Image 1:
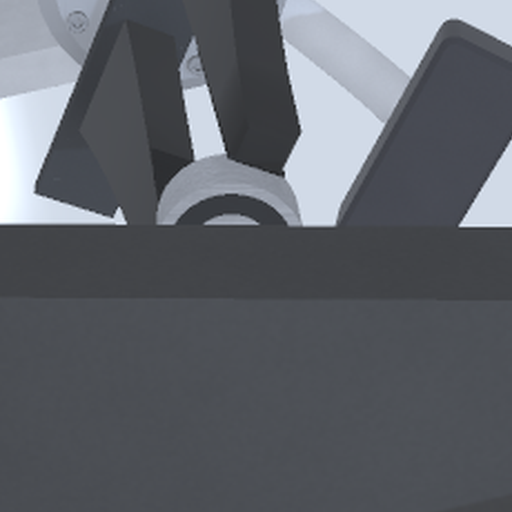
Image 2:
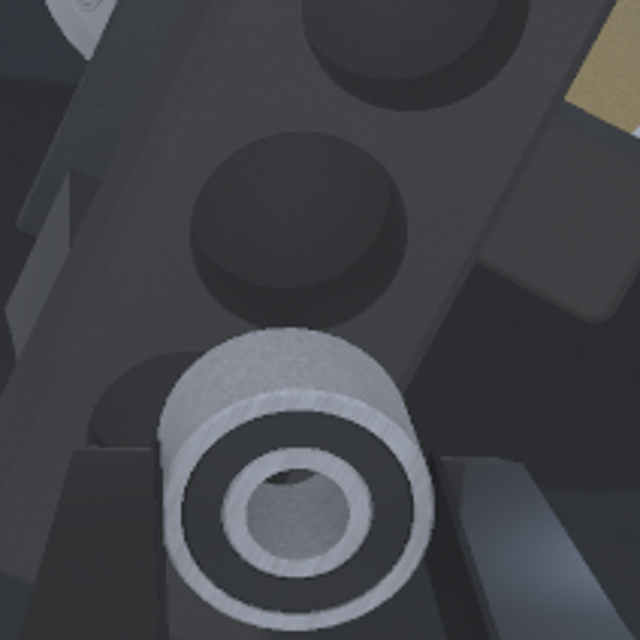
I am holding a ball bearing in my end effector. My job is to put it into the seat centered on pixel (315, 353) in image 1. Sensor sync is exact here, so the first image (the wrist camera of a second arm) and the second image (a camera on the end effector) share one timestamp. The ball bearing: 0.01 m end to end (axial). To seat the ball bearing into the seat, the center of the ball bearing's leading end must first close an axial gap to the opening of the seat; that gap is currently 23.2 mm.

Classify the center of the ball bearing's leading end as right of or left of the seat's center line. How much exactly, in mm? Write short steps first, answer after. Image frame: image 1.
Leading end at (230, 251), seat at (315, 353)
Gap along the axis ≈ 23.2 mm
Pushed straight in, it lands at (238, 355)
Its miss has a component of 76.4 px left
Scale that way ≈ 8.97 px/mm
Offset = 76.4 / 8.97 = 8.5 mm
Answer: 8.5 mm left

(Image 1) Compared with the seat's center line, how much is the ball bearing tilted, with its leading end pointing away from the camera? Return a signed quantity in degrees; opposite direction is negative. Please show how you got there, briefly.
Leading end at (230, 251)
10 mm back along its center line: (227, 216)
If it were straight, that would be at (227, 216)
The difference has a component of 0.6 px away from the camera
At about 6.37 px/mm, that's 0.6 / 6.37 = 0.1 mm
Its rear end leans asin(0.1 / 10) = 1° that way, so its leading end points towards the camera
Answer: -1
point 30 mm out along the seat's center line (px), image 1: (291, 226)
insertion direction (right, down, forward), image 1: [0.01, 0.35, -0.94]
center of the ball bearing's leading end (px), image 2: (283, 443)
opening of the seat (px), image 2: (298, 234)
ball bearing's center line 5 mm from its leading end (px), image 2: (290, 478)
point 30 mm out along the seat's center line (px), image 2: (347, 398)
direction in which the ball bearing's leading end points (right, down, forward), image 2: [0.02, -0.24, 0.97]
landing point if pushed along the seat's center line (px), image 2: (257, 310)

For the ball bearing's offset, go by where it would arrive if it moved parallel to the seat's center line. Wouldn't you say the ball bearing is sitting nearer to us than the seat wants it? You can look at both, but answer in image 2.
No

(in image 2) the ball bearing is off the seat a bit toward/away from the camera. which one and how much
away, 6.6 mm
